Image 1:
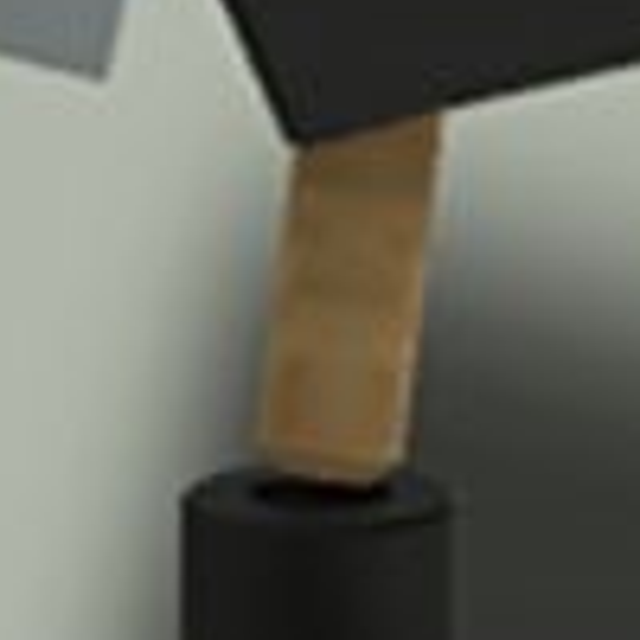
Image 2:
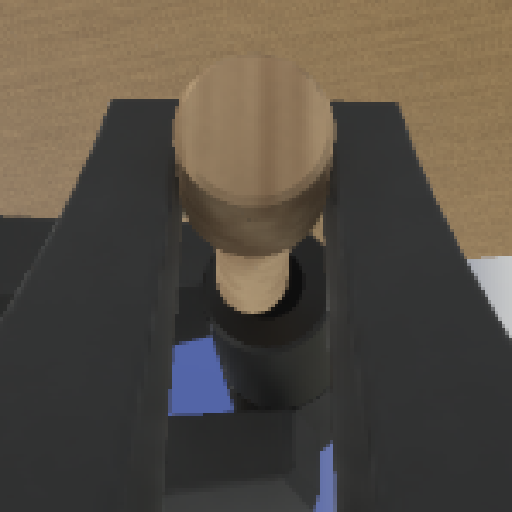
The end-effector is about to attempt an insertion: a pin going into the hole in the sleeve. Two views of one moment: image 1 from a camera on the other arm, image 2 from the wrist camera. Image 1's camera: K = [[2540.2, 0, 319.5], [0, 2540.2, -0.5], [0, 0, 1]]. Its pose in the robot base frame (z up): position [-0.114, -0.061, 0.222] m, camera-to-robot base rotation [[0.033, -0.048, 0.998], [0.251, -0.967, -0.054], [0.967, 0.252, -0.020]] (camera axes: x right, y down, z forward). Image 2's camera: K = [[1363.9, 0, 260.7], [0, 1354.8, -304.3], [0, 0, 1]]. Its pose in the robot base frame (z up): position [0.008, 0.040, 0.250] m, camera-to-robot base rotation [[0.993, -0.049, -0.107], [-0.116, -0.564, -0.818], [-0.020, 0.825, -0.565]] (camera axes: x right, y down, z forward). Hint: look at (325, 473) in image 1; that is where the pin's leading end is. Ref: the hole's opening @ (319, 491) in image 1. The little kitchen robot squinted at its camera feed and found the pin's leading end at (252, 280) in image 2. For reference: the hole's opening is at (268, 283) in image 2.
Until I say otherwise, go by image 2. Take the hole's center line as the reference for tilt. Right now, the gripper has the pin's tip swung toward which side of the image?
Left
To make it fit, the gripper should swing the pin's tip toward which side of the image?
Right
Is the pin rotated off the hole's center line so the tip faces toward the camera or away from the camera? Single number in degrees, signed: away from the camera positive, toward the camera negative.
8.7
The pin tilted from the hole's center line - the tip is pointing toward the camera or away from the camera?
away
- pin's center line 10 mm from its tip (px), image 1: (355, 236)
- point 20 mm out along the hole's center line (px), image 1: (319, 22)
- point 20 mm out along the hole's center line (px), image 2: (241, 164)
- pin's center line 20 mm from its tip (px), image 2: (253, 191)
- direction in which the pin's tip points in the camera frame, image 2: [-0.01, 0.67, 0.75]
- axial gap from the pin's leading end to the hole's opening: 1 mm
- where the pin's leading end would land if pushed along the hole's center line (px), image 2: (253, 286)
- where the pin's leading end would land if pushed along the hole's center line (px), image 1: (325, 499)
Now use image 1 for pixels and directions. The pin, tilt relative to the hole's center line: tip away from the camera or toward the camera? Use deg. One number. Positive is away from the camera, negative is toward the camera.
-6.8
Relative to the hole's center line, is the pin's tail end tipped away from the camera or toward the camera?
away
